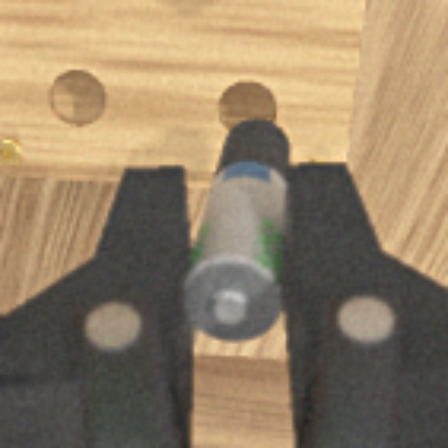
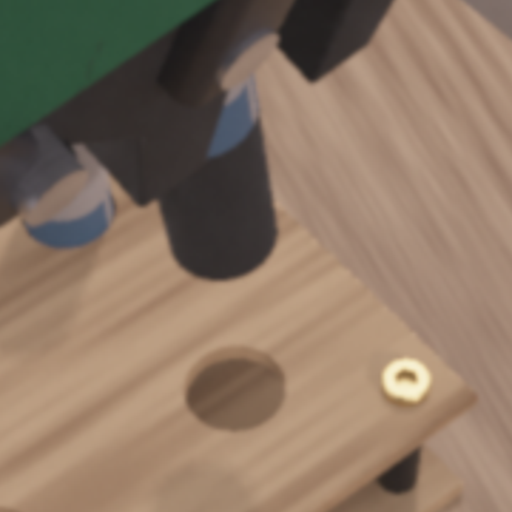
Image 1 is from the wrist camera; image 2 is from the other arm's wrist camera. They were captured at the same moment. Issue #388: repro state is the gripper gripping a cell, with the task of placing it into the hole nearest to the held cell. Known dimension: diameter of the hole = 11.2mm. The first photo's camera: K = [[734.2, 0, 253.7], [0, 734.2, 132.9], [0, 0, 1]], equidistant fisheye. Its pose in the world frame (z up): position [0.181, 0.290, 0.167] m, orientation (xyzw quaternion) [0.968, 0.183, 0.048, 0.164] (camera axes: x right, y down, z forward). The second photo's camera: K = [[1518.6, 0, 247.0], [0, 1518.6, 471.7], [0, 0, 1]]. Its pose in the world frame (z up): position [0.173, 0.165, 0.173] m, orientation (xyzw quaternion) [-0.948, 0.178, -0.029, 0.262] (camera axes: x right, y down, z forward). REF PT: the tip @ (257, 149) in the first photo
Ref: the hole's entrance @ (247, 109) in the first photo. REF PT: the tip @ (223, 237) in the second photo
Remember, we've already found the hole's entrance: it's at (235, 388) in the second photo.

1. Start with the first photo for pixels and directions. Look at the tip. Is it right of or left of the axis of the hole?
Right
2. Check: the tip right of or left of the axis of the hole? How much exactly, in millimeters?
Right, 1.0 mm
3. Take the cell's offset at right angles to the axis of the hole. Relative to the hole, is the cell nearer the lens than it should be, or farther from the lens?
Nearer
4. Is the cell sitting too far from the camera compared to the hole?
No
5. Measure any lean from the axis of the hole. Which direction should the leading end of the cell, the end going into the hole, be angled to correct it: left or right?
left
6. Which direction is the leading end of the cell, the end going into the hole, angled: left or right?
right
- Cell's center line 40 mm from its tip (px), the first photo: (234, 282)
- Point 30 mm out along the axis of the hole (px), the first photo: (252, 171)
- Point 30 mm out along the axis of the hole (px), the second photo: (219, 205)
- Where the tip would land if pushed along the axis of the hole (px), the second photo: (235, 377)
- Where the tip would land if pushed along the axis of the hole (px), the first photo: (252, 104)
